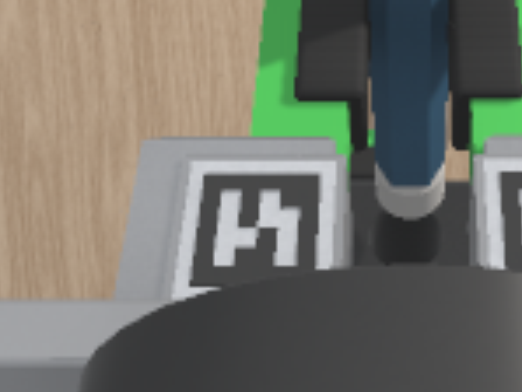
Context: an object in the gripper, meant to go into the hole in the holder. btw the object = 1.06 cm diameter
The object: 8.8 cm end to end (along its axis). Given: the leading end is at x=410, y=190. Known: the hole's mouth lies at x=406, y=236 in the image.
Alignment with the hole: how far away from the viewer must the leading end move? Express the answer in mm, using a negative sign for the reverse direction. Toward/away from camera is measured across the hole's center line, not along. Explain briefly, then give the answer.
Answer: Leading end at x=410, y=190, hole at x=406, y=236
Gap along the axis ≈ 9.2 mm
Pushed straight in, it lands at x=410, y=220
Its miss has a component of 15.9 px away from the viewer
Scale that way ≈ 5.75 px/mm
Offset = 15.9 / 5.75 = 2.8 mm
=> -2.8

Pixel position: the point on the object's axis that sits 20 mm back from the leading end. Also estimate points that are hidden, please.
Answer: x=409, y=118

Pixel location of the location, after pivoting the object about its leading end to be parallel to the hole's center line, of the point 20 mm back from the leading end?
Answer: x=409, y=118
